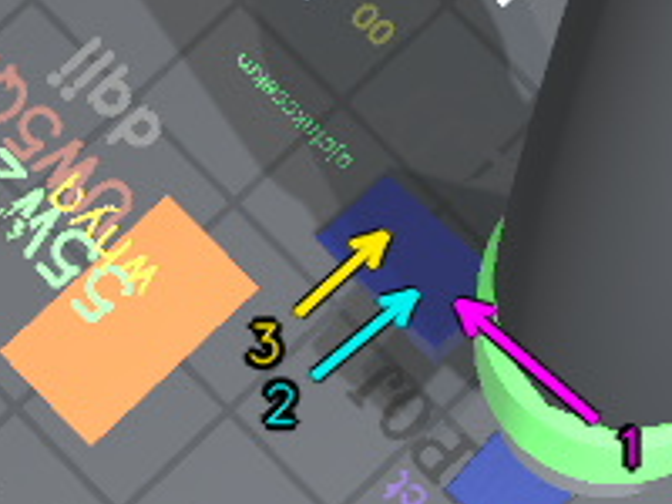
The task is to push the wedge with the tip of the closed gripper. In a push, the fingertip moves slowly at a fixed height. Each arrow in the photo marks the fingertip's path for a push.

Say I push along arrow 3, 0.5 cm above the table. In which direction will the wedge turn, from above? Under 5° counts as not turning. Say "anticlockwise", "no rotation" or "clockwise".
clockwise
